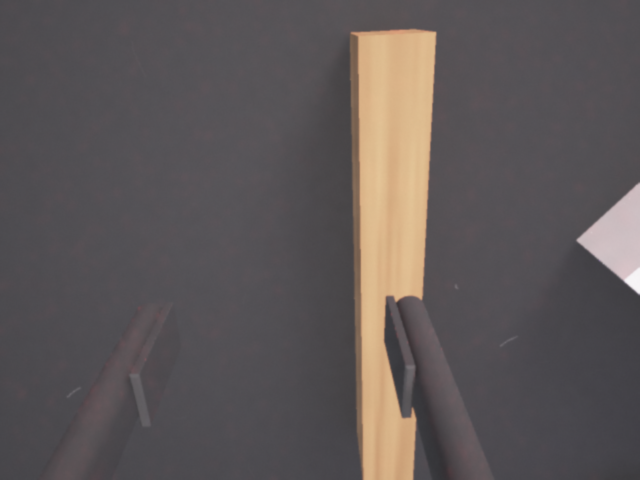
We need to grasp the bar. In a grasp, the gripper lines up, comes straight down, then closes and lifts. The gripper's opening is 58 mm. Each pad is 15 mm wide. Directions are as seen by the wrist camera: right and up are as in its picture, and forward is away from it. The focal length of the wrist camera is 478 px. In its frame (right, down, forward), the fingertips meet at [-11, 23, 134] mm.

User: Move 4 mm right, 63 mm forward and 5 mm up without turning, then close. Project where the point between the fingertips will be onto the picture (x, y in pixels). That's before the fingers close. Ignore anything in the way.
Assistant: [303, 284]

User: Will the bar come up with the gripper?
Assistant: No.

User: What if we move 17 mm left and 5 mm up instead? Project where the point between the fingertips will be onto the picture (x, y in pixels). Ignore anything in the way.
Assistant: [219, 303]
